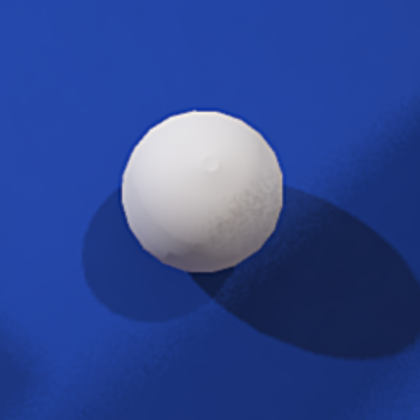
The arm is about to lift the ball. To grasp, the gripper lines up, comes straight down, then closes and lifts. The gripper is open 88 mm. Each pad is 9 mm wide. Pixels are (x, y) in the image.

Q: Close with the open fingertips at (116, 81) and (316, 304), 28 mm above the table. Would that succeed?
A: Yes
